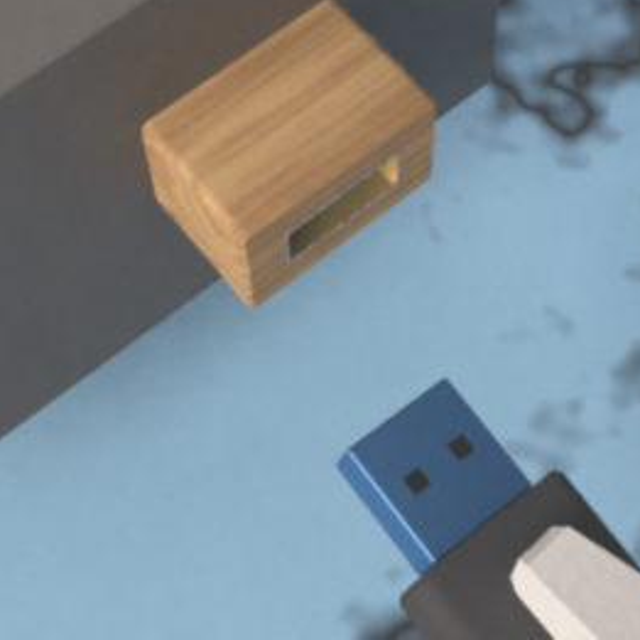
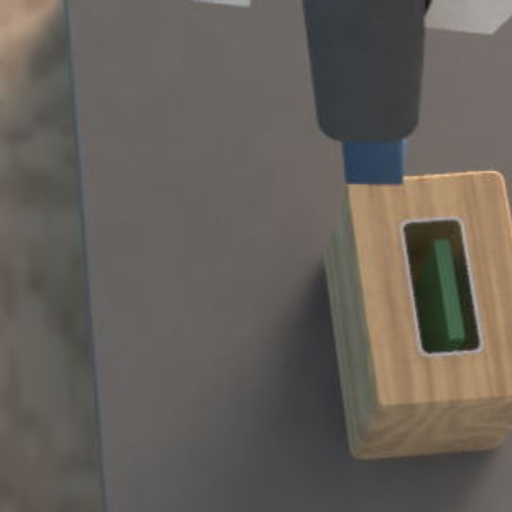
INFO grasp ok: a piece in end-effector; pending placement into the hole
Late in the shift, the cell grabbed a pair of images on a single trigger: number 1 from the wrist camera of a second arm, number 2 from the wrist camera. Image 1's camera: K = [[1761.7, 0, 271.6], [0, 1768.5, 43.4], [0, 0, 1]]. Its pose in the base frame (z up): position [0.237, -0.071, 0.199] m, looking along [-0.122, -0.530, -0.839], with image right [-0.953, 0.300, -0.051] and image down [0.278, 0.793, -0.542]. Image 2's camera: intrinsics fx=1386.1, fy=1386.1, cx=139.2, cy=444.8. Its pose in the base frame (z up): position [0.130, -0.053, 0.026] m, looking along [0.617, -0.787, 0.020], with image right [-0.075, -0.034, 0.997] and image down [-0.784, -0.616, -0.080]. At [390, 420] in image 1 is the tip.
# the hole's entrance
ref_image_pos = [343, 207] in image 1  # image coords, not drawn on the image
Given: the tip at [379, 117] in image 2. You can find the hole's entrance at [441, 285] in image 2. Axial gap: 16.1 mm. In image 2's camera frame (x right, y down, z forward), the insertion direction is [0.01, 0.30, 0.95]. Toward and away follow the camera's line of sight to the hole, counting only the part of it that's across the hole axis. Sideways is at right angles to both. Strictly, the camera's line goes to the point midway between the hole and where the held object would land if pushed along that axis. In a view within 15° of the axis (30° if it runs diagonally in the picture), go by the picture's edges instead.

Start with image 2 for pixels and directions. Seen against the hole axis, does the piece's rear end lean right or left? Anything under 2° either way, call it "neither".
Left
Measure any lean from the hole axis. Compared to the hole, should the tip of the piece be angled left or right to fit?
Left.
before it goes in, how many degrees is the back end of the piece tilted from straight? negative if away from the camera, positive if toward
+4°
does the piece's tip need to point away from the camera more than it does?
no
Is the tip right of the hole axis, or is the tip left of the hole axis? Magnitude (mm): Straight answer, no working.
Left, 9.8 mm
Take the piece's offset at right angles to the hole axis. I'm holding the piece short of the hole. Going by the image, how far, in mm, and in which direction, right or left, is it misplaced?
9.8 mm, left
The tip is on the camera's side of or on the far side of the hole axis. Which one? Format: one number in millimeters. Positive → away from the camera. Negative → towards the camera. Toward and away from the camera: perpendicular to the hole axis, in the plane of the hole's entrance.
3.8
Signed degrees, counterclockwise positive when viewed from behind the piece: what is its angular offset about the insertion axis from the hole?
-12
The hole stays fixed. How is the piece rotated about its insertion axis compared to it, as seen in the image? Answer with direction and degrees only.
clockwise 12 degrees
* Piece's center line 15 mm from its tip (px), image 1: [500, 560]
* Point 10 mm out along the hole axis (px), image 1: [415, 285]
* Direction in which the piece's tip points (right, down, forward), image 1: [-0.61, -0.74, 0.30]
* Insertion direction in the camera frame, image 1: [-0.62, -0.64, 0.45]
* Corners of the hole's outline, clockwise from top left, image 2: [402, 223], [459, 219], [481, 349], [422, 354]
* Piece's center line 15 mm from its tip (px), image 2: [375, 6]
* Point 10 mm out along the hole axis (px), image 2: [465, 235]
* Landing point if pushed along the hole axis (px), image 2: [351, 211]
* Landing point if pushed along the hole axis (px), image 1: [278, 291]
